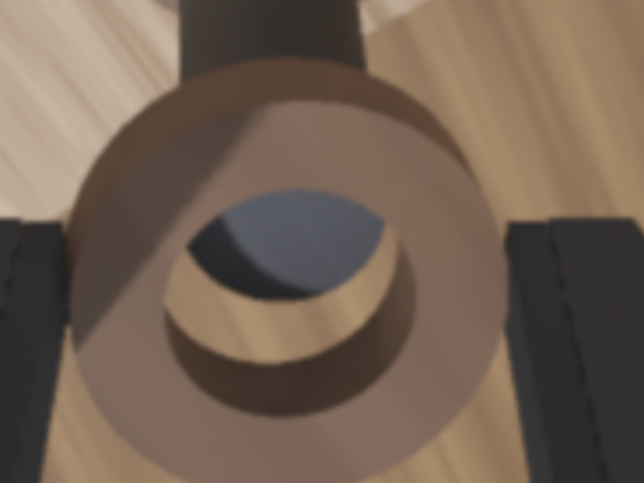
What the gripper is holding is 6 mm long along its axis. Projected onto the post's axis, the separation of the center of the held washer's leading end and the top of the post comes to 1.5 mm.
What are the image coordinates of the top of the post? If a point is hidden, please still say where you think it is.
(282, 213)
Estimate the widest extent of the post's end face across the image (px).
209
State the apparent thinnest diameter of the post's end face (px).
180
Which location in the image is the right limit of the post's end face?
(386, 207)
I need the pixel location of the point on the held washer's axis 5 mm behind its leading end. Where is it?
(288, 296)
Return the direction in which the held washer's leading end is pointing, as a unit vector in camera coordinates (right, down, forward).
[-0.13, -0.35, 0.93]
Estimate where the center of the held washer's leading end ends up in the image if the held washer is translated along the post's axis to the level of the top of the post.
(275, 238)
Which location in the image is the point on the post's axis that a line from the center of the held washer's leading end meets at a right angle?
(283, 228)
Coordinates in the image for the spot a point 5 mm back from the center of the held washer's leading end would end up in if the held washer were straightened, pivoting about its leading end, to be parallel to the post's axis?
(279, 303)
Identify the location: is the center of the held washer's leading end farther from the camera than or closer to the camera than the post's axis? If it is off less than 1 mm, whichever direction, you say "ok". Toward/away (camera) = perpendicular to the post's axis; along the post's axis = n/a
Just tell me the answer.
Farther
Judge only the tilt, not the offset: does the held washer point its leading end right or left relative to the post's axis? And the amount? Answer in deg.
6° left
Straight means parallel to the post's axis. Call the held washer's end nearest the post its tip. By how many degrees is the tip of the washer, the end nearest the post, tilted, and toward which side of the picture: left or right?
6° to the left
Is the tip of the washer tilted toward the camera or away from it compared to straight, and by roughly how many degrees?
Away from the camera, 4°
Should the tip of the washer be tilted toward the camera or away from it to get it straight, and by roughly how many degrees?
Toward the camera, 4°
